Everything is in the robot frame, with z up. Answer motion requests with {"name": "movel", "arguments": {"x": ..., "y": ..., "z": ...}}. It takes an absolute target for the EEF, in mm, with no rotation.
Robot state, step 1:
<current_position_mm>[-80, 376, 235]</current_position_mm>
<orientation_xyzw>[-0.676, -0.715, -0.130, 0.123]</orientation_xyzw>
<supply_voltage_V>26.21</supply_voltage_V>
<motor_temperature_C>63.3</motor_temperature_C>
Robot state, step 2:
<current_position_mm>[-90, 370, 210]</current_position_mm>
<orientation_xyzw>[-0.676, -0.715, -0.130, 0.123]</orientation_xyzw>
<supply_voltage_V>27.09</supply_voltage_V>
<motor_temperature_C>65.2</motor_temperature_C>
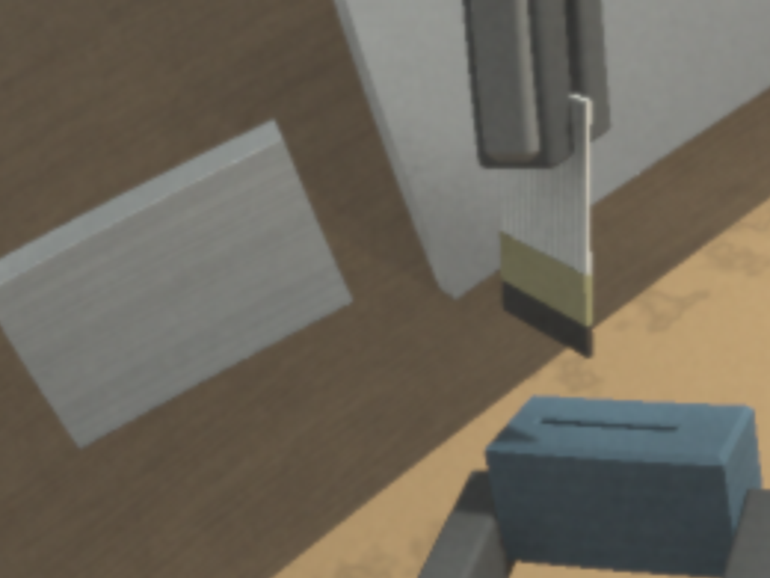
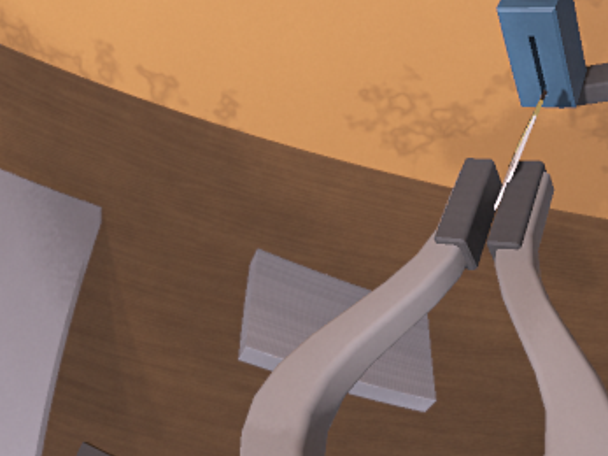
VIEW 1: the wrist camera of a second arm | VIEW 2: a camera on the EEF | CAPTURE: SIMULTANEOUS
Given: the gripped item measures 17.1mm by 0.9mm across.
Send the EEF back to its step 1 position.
{"name": "movel", "arguments": {"x": -80, "y": 376, "z": 235}}

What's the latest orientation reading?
[-0.676, -0.715, -0.130, 0.123]
